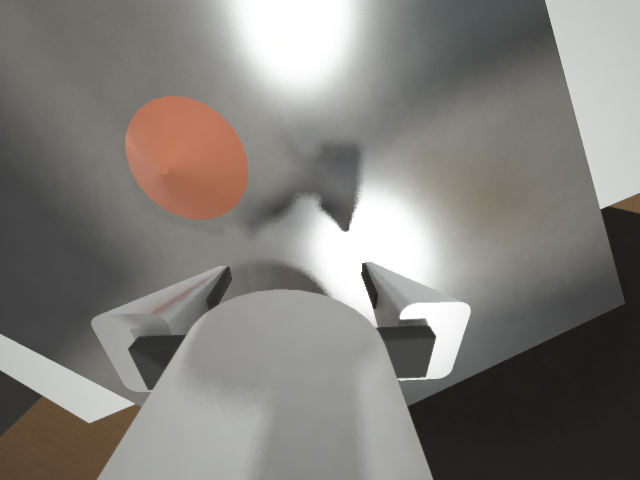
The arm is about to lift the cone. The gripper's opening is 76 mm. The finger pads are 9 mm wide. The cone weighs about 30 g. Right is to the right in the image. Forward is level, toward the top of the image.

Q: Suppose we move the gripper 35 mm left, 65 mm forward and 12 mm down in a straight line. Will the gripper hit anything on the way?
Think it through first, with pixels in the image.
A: Path of the gripper's tip: (296, 270) to (224, 150)
Height above the table: 30 mm to 17 mm
After 52 mm, a finger hits the cone at (172, 183).
Answer: Yes.
